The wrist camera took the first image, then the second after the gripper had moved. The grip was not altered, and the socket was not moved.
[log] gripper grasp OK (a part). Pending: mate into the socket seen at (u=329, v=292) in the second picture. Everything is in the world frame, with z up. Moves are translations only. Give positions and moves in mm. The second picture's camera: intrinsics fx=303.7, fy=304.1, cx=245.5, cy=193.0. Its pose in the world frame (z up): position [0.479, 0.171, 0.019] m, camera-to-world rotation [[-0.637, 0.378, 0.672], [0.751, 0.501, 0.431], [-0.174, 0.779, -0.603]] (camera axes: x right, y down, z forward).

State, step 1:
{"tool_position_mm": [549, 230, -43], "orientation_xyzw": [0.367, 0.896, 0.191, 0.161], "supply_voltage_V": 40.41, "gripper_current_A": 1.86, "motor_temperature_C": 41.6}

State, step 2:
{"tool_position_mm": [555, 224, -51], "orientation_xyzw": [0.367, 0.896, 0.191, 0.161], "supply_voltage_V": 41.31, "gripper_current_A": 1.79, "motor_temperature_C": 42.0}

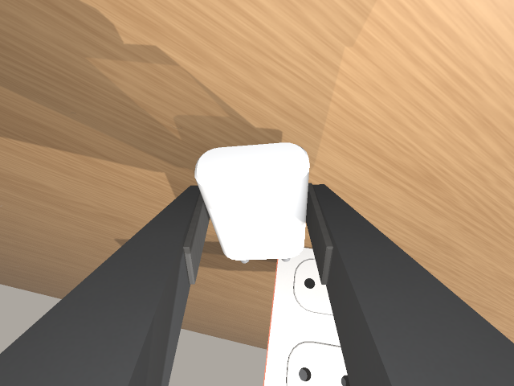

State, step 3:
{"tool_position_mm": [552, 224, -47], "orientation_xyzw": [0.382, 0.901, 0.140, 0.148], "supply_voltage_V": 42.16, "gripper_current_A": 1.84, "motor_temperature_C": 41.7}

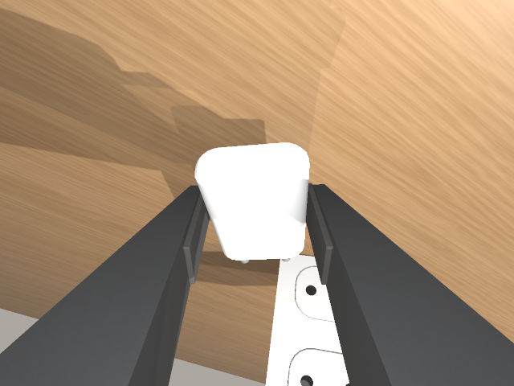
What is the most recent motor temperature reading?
41.7 C
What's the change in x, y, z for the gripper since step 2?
[-3, 0, 4]
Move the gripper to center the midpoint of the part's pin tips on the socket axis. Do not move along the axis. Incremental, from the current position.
[-23, 24, 0]
